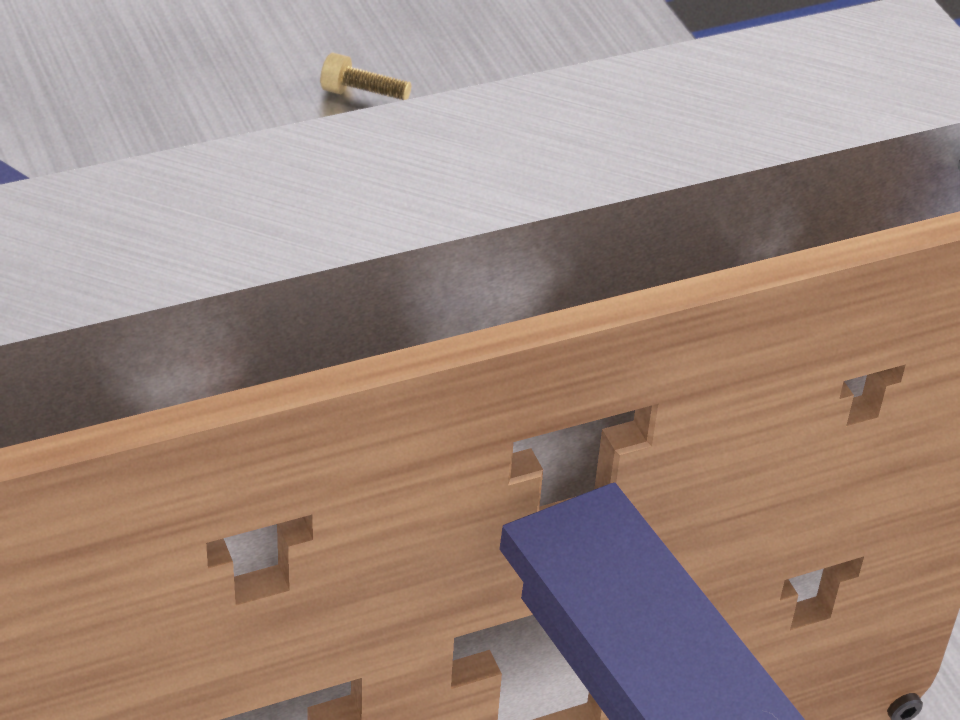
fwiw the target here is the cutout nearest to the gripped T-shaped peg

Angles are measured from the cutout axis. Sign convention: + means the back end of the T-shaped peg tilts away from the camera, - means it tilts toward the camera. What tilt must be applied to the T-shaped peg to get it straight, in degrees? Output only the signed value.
-4
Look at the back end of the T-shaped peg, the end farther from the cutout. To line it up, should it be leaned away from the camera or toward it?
Toward it
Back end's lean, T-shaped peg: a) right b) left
a
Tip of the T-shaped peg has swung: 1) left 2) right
1
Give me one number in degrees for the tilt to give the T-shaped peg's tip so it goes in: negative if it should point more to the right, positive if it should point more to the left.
-7°
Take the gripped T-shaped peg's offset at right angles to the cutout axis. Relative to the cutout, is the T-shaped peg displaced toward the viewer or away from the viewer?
Away from the viewer
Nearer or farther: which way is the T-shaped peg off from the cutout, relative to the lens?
Farther
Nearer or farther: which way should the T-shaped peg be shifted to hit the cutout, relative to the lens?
Nearer
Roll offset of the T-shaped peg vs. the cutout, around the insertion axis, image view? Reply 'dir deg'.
cw 2
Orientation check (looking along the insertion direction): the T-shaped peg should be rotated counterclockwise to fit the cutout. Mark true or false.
True
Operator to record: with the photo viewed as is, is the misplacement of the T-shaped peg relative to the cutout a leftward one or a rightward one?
Leftward
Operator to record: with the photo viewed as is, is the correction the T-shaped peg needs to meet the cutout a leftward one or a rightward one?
Rightward
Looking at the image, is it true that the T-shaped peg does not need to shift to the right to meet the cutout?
No
